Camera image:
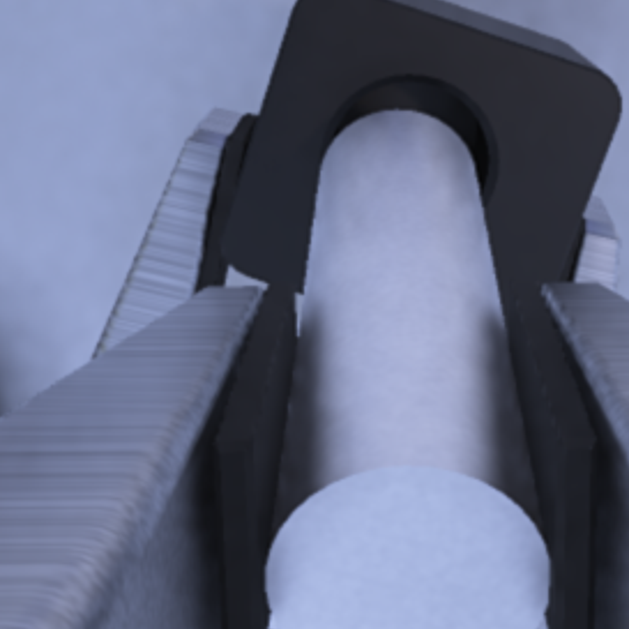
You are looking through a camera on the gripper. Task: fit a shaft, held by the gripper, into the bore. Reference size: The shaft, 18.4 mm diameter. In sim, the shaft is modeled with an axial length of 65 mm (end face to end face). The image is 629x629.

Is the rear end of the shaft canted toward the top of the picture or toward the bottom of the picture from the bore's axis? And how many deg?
down, 10°

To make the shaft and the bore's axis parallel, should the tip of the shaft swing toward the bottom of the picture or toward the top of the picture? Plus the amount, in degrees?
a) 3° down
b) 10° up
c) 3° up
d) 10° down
d

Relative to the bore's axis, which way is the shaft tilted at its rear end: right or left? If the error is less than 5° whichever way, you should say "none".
none

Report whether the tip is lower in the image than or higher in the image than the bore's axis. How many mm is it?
lower, 0.3 mm

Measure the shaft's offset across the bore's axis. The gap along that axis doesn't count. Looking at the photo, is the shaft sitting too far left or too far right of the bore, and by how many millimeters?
Too far left, 1.5 mm
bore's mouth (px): (409, 163)
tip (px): (397, 183)
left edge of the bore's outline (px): (329, 162)
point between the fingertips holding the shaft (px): (403, 363)
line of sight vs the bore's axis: 13°
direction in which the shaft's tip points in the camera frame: [0.00, -0.35, 0.94]
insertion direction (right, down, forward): [0.01, -0.19, 0.98]

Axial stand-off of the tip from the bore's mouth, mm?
Hard to tell from nearly end-on: about 0 to 12 mm. A side view would settle it.
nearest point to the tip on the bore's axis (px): (410, 181)
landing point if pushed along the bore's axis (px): (397, 165)
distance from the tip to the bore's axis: 1.5 mm
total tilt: 10°
